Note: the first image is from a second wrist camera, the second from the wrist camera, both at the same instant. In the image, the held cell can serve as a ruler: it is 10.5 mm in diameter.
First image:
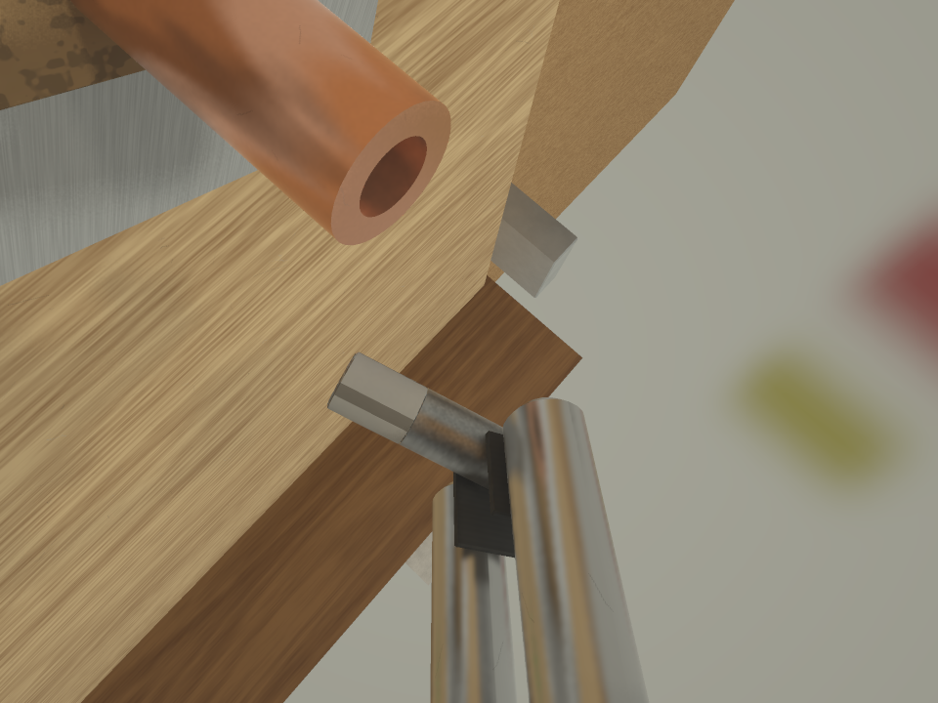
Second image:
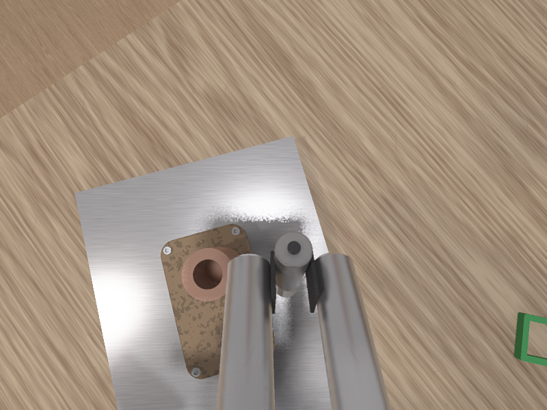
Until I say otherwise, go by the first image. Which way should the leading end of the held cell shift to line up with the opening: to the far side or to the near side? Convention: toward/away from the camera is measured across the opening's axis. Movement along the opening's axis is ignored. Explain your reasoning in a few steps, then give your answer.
Leading end at (341, 378), opening at (394, 178)
Gap along the axis ≈ 8.1 mm
Pushed straight in, it lands at (306, 346)
Its miss has a component of 48.7 px to the far side
Scale that way ≈ 2.55 px/mm
Offset = 48.7 / 2.55 = 19.1 mm
So: Near side
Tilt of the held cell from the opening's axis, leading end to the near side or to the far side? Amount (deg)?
Near side, 14°
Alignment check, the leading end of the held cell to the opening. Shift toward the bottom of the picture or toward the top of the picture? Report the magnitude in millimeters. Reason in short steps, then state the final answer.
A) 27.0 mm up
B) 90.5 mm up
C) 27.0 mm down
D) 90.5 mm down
Leading end at (341, 378), opening at (394, 178)
Gap along the axis ≈ 8.1 mm
Pushed straight in, it lands at (306, 346)
Its miss has a component of 181.5 px toward the bottom of the picture
Scale that way ≈ 6.71 px/mm
Offset = 181.5 / 6.71 = 27.0 mm
So: A
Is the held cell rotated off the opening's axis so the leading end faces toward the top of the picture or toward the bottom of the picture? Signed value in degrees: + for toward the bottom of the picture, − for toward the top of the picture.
14
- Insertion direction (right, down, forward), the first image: [-0.74, -0.66, 0.11]
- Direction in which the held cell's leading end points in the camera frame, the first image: [-0.87, -0.47, -0.14]
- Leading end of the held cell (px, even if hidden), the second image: (285, 284)
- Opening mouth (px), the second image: (207, 274)
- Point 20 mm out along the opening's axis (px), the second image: (197, 279)
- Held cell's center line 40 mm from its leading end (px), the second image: (292, 253)
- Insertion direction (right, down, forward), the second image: [-0.04, 0.14, 0.99]
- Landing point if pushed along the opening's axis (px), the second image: (284, 281)
